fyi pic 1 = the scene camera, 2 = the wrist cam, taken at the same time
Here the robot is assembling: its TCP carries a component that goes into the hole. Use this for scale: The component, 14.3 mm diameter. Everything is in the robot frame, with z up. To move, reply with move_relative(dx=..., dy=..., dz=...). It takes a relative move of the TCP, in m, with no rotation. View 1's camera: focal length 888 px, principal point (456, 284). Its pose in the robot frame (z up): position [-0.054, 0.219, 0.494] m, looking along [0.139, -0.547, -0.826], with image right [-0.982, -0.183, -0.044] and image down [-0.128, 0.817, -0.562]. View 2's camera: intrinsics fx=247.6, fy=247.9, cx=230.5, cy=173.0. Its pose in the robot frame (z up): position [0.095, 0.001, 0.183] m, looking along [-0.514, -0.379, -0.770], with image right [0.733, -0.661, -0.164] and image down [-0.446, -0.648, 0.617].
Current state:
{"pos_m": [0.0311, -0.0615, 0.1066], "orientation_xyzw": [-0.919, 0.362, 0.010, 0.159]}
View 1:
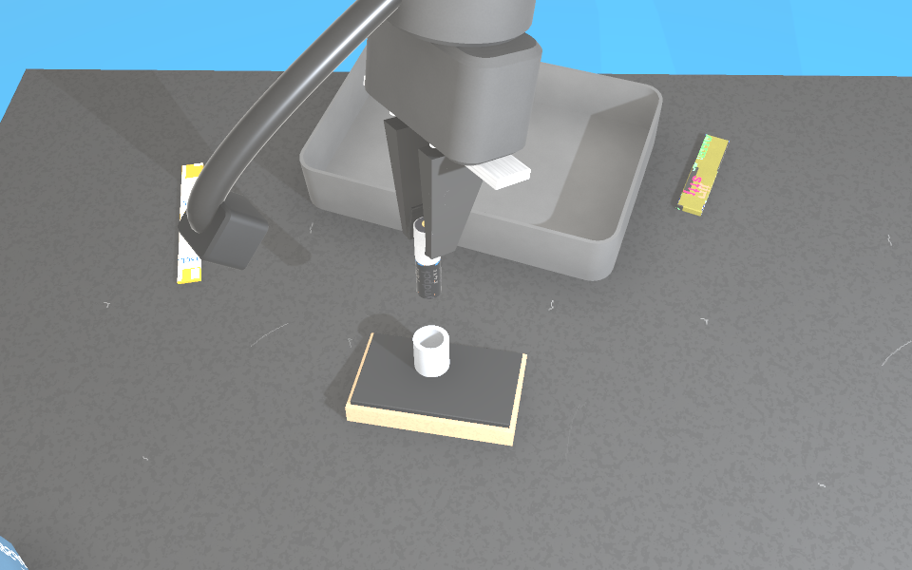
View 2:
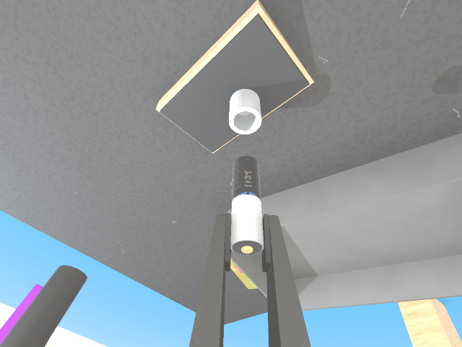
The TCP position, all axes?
[0.0311, -0.0615, 0.1066]
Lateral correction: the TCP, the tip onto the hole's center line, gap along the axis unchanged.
move_relative(dx=0.0000, dy=0.0000, dz=0.0000)
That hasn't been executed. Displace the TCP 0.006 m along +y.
move_relative(dx=0.0000, dy=0.0060, dz=0.0000)
